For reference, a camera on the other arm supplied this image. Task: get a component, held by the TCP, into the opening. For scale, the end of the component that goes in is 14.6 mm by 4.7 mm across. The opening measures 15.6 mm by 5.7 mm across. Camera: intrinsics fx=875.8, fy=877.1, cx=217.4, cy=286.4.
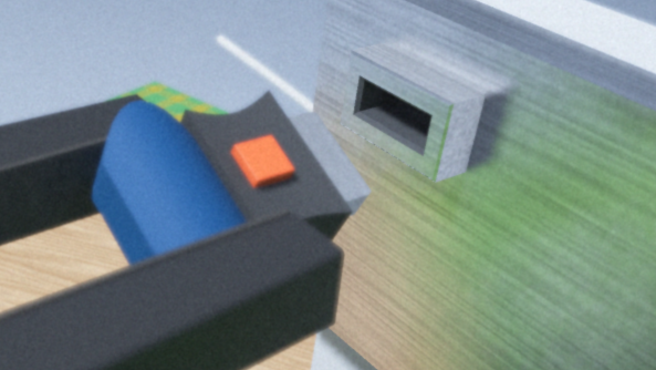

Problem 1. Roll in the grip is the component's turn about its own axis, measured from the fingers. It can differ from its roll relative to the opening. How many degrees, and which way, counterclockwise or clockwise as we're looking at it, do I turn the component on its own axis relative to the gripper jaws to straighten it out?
25 degrees counterclockwise
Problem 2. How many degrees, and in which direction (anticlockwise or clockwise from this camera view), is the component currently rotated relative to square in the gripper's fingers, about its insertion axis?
25°, clockwise
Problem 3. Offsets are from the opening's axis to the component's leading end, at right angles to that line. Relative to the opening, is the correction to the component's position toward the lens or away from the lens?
Away from the lens
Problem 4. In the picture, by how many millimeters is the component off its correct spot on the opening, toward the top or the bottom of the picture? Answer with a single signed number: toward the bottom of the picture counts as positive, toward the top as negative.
+4.4 mm
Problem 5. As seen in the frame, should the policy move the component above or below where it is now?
Above
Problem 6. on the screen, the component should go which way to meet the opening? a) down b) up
b
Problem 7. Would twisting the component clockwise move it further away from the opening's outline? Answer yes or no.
Yes
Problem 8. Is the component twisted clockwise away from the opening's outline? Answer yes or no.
Yes
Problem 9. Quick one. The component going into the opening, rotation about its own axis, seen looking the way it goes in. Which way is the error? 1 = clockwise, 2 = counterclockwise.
1
